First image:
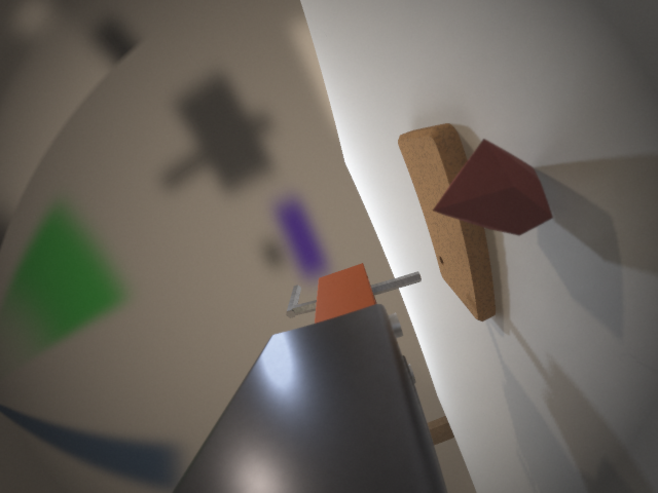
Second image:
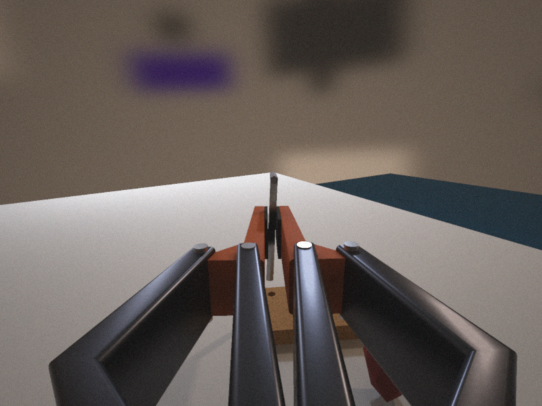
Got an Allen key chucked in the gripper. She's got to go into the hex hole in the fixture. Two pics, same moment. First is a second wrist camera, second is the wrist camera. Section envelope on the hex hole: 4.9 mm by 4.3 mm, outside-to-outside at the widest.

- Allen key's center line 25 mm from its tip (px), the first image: (361, 293)

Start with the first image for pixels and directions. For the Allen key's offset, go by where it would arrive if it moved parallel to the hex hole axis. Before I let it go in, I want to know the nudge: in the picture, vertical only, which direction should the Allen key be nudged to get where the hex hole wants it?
Up

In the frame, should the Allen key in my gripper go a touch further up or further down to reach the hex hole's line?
up
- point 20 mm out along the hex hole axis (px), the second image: (269, 262)
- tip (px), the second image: (269, 279)
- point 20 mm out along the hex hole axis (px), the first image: (398, 279)
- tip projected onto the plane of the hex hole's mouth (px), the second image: (271, 298)

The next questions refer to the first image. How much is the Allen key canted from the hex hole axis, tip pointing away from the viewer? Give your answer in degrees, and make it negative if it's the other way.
1

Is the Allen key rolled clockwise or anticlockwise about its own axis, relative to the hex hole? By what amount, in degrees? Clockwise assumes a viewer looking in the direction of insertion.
Can't tell exactly from this view: probably between 8 degrees clockwise and 34 degrees anticlockwise. I'd look again from closer, or from another side.
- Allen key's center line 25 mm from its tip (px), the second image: (271, 236)
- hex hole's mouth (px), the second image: (271, 294)

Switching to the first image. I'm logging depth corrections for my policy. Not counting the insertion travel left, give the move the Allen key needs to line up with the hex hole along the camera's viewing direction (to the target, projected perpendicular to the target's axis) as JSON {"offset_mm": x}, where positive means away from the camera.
{"offset_mm": 3}

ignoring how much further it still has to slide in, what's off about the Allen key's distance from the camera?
it's too close
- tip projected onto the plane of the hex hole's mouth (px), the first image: (445, 264)
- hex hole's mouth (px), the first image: (441, 260)
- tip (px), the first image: (420, 276)
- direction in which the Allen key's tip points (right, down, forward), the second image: [-0.04, 0.98, 0.21]

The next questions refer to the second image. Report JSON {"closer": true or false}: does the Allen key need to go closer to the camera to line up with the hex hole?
{"closer": false}
